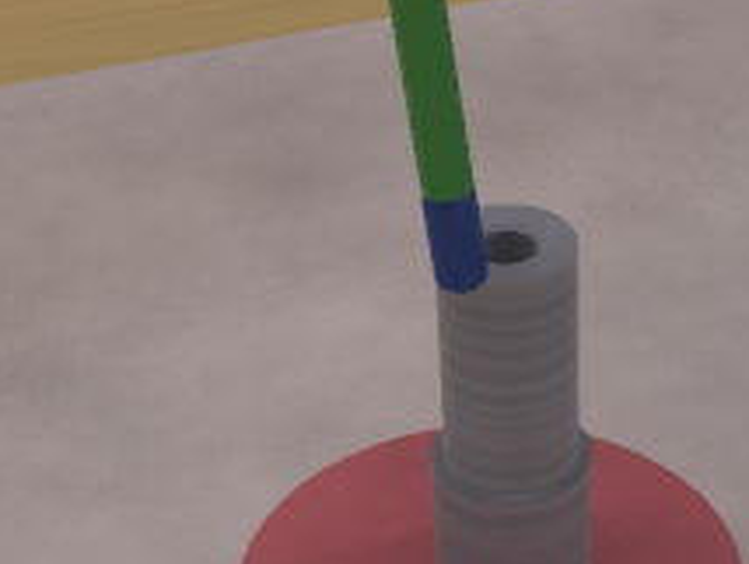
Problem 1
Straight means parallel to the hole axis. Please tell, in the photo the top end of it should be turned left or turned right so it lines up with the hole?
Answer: right
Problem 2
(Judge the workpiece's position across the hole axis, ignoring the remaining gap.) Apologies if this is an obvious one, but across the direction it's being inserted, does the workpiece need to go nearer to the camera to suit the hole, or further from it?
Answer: further
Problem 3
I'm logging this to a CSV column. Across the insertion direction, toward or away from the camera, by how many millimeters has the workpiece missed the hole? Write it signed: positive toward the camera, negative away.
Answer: 10
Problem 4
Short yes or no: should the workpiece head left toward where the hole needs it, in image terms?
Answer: No
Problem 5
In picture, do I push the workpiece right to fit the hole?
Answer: Yes
